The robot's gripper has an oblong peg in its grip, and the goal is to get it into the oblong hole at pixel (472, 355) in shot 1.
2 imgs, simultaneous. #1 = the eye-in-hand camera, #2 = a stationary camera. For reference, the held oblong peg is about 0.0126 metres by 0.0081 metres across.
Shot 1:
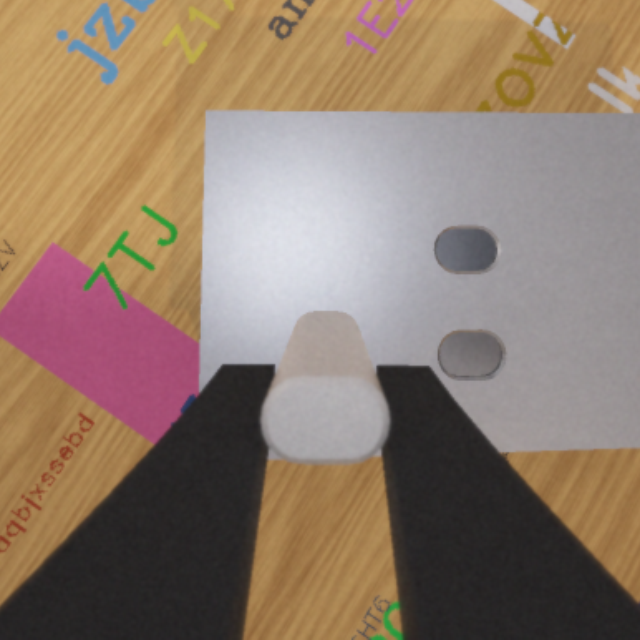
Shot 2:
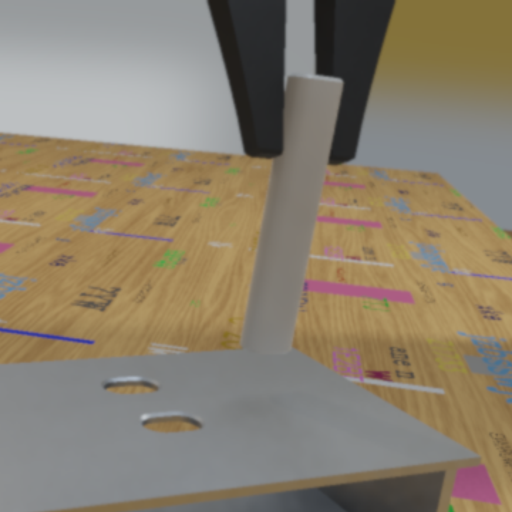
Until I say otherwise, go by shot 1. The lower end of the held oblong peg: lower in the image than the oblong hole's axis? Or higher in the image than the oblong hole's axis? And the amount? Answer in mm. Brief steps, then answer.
Tip at [326, 332], oblong hole at [472, 355]
Gap along the axis ≈ 9.1 mm
Pushed straight in, it lands at [323, 326]
Its miss has a component of 29.7 px up in the image
Scale that way ≈ 5.04 px/mm
Offset = 29.7 / 5.04 = 5.9 mm
So: 5.9 mm higher
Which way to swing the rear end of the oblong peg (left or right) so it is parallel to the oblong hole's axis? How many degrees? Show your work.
Tip at [326, 332]
50 mm back along its center line: [325, 392]
If it were straight, that would be at [352, 388]
The difference has a component of 26.3 px left
At about 8.65 px/mm, that's 26.3 / 8.65 = 3.0 mm
Its rear end leans asin(3.0 / 50) = 3° that way, so its tip points right
So: 3° right
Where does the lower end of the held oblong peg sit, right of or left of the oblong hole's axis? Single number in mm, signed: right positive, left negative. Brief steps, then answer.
Tip at [326, 332], oblong hole at [472, 355]
Gap along the axis ≈ 9.1 mm
Pushed straight in, it lands at [323, 326]
Its miss has a component of 147.8 px left
Scale that way ≈ 4.8 px/mm
Offset = 147.8 / 4.8 = 30.8 mm
So: -30.8
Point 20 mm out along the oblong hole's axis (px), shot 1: [503, 373]
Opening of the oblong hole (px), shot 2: [131, 385]
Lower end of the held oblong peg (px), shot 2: [264, 349]
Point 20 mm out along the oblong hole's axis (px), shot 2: [138, 302]
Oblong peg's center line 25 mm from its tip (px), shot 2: [284, 245]
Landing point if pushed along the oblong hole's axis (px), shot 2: [259, 385]
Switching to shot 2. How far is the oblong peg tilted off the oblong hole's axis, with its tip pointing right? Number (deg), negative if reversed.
-3
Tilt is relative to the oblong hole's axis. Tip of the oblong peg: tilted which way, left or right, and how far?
3° to the left
